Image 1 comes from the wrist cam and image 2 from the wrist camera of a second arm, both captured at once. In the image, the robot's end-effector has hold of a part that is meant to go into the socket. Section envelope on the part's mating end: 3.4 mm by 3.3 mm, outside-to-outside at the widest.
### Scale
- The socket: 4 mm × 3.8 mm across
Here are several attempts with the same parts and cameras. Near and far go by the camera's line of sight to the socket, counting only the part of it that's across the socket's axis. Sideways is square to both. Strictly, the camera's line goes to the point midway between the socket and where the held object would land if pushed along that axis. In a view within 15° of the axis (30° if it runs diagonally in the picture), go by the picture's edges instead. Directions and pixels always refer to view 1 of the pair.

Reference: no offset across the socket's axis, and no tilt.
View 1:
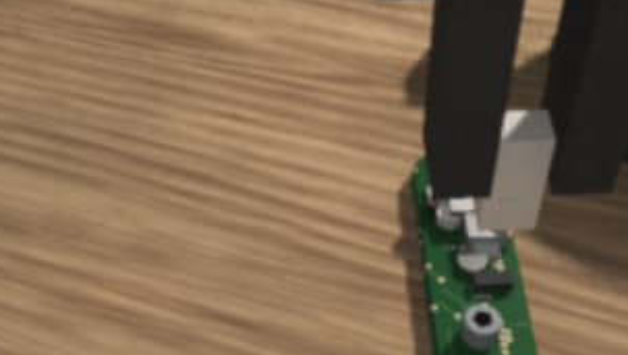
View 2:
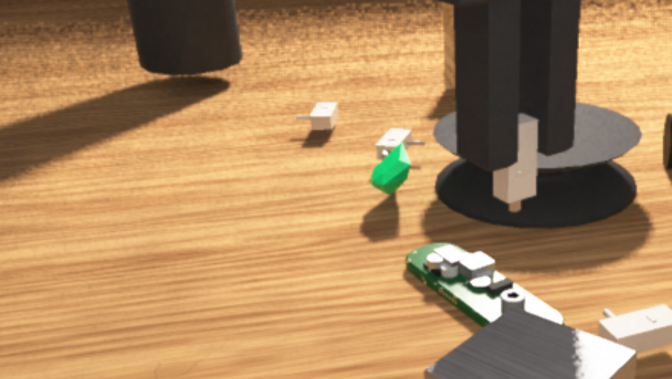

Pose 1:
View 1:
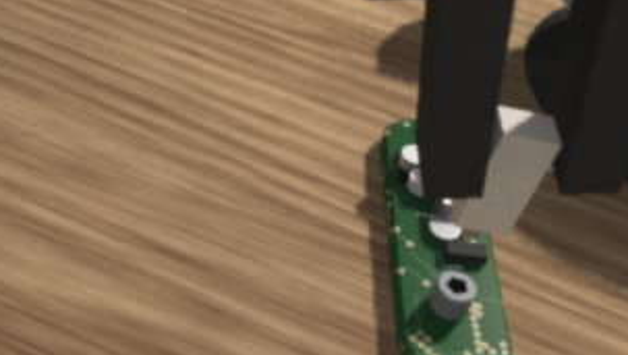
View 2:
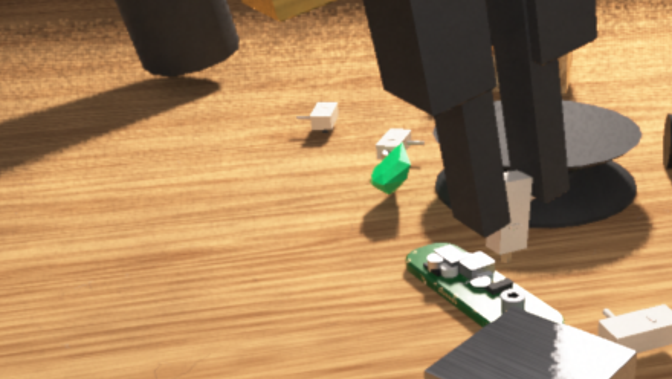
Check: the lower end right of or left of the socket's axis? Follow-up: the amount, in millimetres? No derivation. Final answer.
left, 1.9 mm

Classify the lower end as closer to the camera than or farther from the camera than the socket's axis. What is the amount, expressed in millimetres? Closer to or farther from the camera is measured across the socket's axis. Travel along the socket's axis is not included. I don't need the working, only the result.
farther, 3.1 mm
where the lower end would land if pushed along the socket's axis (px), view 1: (452, 270)

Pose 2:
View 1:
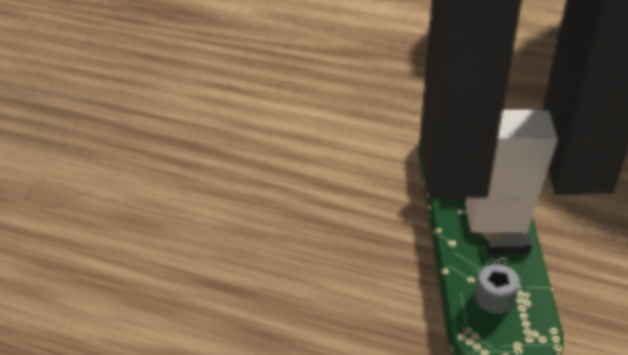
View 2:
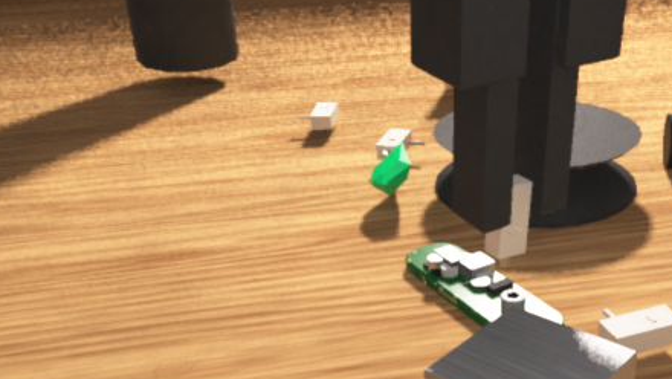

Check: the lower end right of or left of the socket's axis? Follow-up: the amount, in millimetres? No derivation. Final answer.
left, 2.8 mm

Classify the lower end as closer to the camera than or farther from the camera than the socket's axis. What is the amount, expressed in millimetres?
farther, 1.2 mm
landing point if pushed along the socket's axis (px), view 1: (485, 271)

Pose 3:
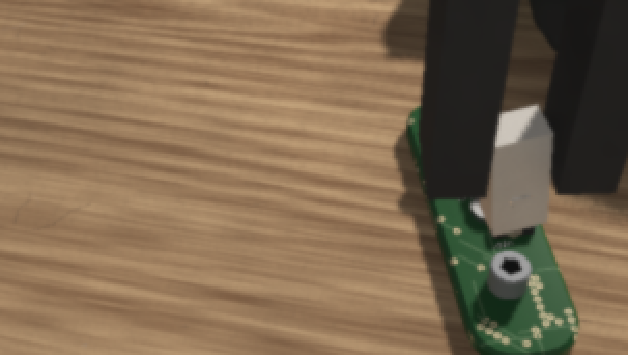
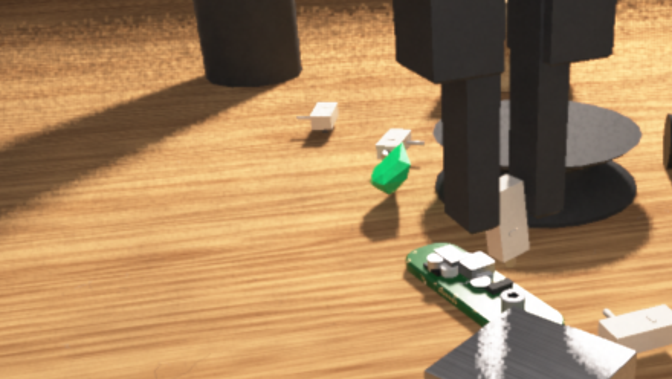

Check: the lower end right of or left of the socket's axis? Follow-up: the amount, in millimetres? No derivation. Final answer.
left, 1.0 mm

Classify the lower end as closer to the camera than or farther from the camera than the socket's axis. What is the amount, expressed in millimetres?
closer, 0.4 mm
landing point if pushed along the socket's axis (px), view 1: (505, 266)
